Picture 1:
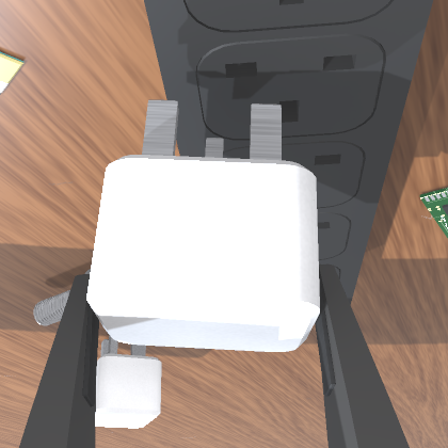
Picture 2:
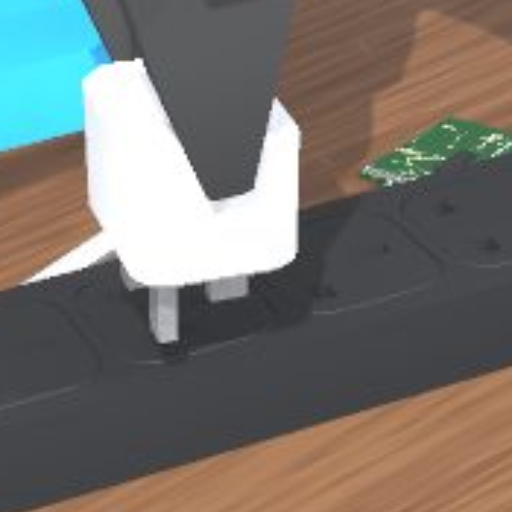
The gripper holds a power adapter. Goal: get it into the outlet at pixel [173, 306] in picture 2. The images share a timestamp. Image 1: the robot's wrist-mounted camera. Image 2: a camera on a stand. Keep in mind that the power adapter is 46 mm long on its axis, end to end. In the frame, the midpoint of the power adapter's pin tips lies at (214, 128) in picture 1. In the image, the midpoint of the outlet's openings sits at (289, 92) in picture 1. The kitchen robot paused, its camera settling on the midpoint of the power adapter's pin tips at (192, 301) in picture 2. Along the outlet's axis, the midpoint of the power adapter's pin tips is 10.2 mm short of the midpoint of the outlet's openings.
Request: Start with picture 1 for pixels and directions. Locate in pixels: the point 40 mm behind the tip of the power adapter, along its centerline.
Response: (204, 300)
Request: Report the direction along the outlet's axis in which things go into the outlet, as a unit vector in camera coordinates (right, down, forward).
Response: [-0.02, -0.84, 0.55]
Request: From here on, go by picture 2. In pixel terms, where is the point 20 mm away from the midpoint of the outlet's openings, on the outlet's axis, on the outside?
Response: (163, 224)
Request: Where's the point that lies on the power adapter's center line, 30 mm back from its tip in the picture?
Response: (190, 171)
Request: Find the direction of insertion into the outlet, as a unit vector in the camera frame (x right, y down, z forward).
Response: [0.08, 0.77, 0.63]
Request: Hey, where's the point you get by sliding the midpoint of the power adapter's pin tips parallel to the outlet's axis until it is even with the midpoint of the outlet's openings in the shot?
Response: (196, 343)
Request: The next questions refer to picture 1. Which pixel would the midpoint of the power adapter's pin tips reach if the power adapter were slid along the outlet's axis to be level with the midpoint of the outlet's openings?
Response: (213, 93)
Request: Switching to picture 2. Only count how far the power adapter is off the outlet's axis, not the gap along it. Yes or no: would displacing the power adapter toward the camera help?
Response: No
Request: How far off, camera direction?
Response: 17.5 mm too close to the camera.
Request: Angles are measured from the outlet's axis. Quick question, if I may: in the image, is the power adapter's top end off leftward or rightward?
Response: It is off 5° rightward.
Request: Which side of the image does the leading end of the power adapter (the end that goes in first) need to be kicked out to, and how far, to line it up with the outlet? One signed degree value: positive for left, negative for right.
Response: -5°
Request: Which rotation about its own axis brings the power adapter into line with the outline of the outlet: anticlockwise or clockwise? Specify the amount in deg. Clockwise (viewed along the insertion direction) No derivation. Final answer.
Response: Anticlockwise, 4°
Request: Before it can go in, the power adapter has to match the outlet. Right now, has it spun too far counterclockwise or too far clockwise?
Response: clockwise
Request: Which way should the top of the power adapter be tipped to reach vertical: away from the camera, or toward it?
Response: away
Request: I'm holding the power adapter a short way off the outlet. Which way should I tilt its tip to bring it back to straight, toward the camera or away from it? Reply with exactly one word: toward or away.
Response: toward
